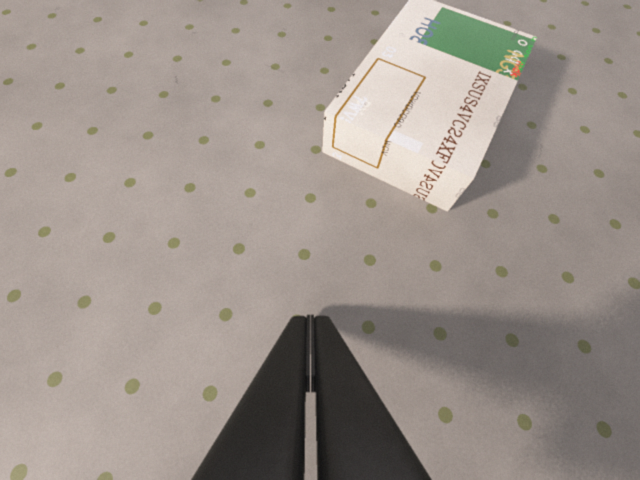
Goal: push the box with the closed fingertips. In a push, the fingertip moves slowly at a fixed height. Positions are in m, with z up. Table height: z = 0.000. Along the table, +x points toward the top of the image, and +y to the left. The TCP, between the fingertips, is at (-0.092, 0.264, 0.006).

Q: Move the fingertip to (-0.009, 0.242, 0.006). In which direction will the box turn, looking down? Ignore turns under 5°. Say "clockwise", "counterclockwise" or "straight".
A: clockwise
